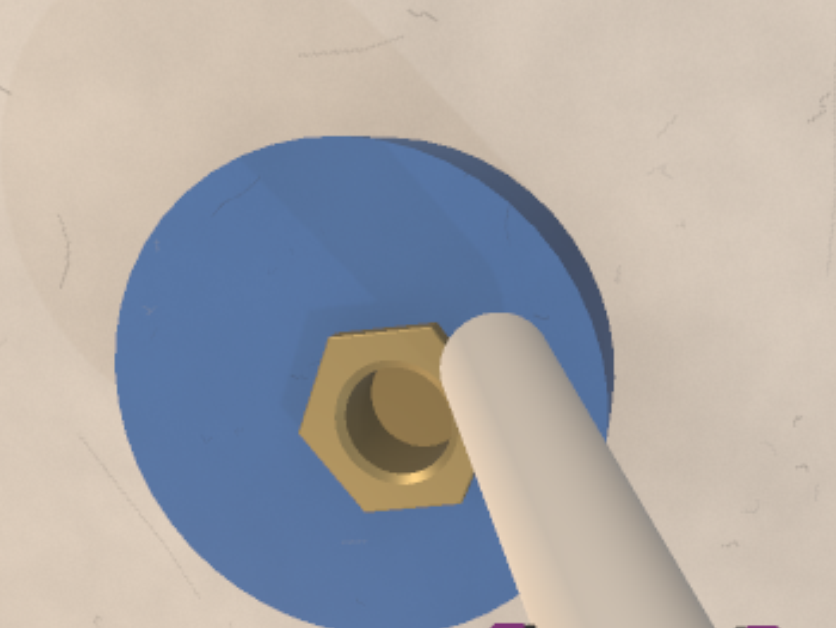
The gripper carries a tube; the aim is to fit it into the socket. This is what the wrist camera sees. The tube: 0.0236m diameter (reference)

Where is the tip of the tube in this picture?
(496, 367)

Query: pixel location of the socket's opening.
(396, 423)

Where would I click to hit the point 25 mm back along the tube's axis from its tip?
(521, 421)

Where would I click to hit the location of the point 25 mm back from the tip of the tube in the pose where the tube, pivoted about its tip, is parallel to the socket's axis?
(478, 393)

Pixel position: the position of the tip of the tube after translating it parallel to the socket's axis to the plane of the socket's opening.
(502, 358)

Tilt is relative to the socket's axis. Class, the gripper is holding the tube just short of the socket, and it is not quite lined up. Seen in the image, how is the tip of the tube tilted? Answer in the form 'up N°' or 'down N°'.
up 13°

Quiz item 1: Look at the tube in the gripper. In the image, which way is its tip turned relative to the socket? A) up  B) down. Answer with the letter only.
A

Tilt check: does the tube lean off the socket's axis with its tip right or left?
Left

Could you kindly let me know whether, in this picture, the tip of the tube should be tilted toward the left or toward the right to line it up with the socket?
The tip should be tilted toward the right.

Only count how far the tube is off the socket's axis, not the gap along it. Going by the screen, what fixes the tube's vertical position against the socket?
Bring it lower

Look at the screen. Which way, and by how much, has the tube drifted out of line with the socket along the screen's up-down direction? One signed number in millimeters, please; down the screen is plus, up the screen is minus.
-15 mm
